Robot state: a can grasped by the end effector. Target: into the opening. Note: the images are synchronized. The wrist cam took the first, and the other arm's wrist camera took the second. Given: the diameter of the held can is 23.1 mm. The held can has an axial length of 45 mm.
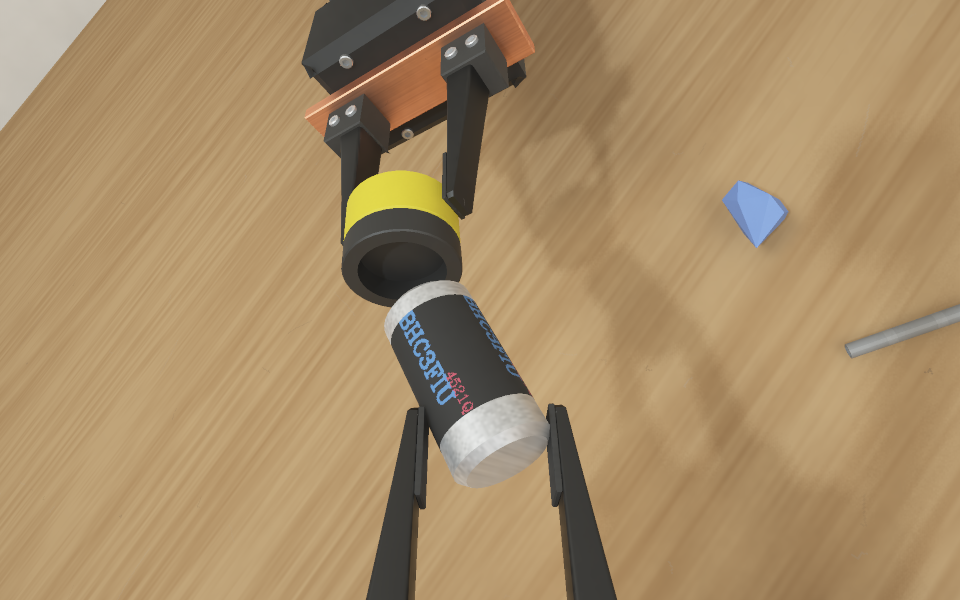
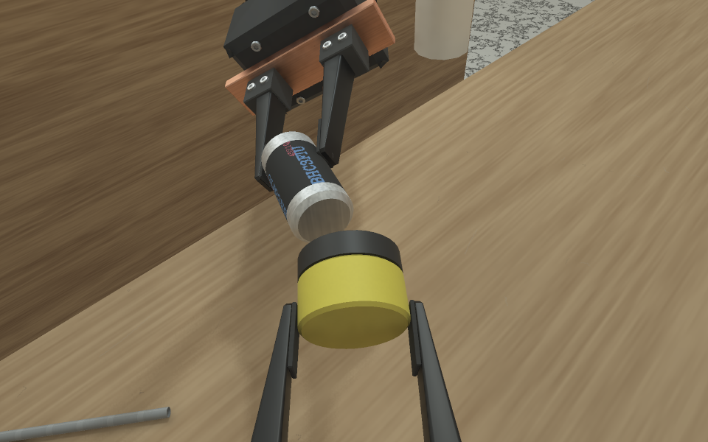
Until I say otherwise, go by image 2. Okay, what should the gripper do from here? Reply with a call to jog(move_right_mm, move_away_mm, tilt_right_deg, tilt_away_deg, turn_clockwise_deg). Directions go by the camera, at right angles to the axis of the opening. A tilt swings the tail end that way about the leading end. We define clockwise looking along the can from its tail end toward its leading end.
jog(7.2, 0.2, 18, -11, 0)
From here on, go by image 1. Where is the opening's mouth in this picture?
x=402, y=272
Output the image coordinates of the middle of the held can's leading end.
x=425, y=308
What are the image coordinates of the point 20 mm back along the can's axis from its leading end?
x=458, y=369
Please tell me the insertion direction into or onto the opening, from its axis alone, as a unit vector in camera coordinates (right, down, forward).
[-0.08, -0.79, 0.61]
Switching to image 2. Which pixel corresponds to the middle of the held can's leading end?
x=324, y=221
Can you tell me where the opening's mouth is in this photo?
x=348, y=258
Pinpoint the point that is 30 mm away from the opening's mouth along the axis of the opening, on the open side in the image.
x=342, y=188
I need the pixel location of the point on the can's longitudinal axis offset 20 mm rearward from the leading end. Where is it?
x=306, y=188
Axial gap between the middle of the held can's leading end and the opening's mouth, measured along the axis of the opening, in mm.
15.6 mm
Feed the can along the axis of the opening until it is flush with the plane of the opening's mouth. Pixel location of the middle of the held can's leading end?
x=326, y=260
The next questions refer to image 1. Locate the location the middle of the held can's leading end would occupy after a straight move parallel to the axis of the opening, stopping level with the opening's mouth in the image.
x=423, y=262
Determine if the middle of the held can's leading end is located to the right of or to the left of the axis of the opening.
Right
